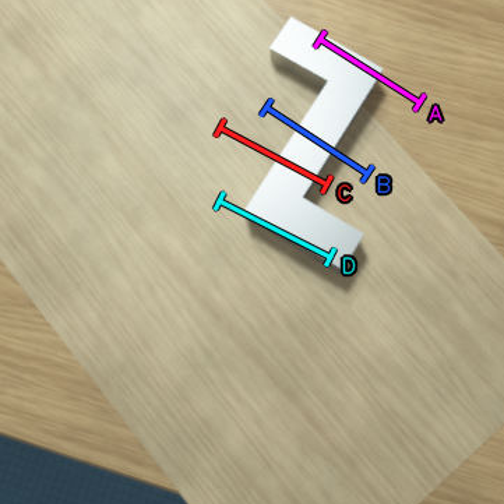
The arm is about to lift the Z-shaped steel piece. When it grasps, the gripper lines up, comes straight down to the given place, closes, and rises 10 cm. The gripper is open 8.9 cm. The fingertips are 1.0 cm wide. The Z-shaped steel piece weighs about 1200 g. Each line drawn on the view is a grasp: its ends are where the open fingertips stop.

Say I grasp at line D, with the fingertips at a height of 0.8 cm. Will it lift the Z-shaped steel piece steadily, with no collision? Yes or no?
No
